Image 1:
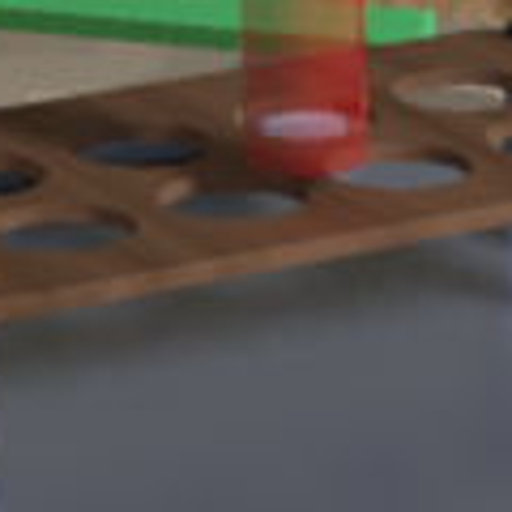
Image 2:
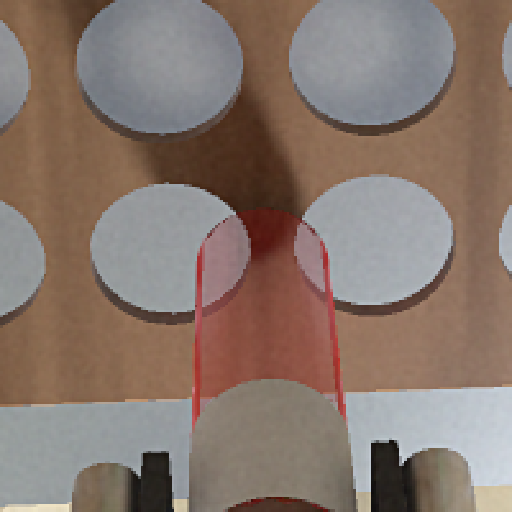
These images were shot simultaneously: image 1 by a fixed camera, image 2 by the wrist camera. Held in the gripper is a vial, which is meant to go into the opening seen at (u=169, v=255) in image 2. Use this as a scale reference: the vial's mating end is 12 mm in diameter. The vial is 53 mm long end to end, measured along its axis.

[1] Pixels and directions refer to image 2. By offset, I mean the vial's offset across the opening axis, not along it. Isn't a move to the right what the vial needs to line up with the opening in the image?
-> No

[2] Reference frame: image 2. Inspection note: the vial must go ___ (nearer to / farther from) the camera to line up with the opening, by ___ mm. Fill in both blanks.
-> Farther from, 1 mm
